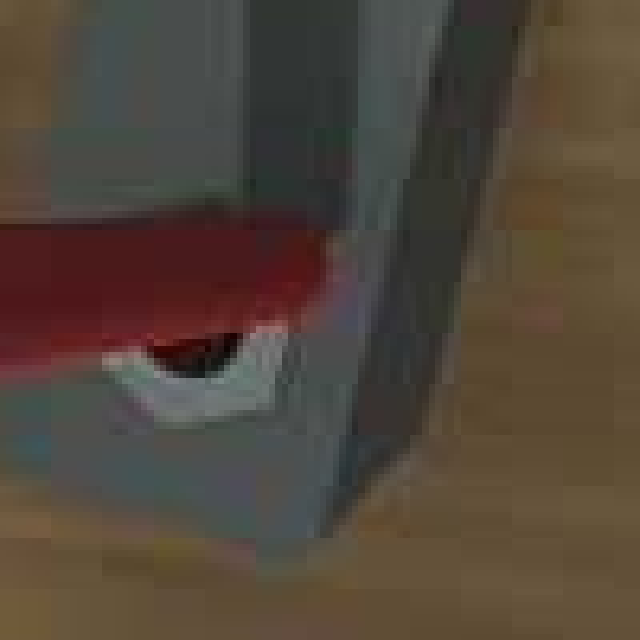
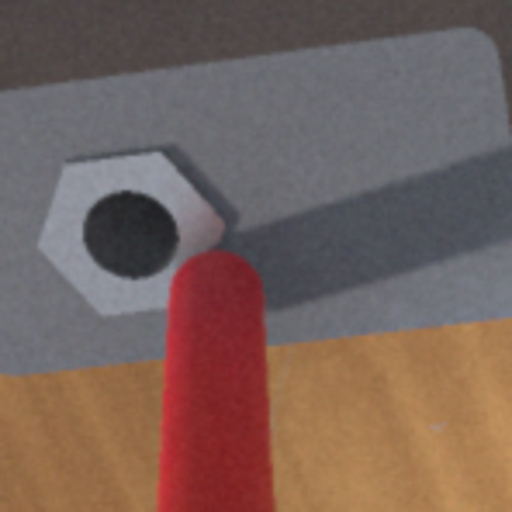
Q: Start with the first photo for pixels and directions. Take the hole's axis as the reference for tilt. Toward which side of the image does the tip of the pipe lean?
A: Right
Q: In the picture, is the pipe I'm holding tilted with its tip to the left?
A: No
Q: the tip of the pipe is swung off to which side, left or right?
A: right
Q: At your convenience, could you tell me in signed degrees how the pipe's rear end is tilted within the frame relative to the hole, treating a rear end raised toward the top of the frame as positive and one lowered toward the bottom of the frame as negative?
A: +11°
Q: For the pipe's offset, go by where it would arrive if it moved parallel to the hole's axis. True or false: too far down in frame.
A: False
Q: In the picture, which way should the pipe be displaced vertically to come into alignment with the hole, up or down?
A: Down
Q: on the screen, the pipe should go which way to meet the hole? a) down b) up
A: a
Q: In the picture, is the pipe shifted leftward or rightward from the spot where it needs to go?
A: It's shifted rightward.
